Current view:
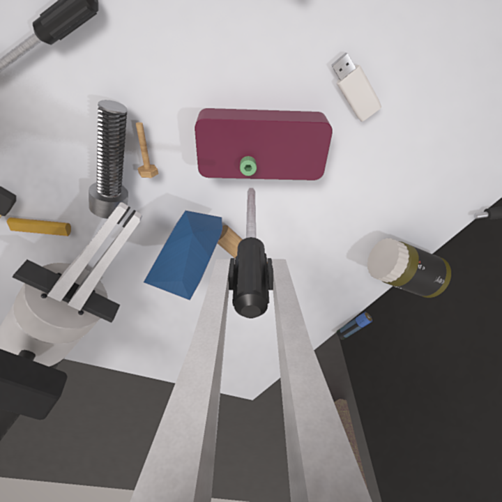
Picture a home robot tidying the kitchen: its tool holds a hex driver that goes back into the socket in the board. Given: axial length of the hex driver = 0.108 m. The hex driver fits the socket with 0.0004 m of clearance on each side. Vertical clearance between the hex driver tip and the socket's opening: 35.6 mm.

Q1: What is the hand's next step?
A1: Swing the hex driver's back end 5 degrees away from the camera, pivoting on its tip. Shift the hex driver 0.002 m left and 0.001 m away from the camera. Then slide it straight in.
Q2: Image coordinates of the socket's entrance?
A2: (248, 168)
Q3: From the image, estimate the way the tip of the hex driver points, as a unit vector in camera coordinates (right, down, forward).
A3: [0.00, -0.60, 0.80]
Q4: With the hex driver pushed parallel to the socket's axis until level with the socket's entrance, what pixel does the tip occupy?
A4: (250, 166)
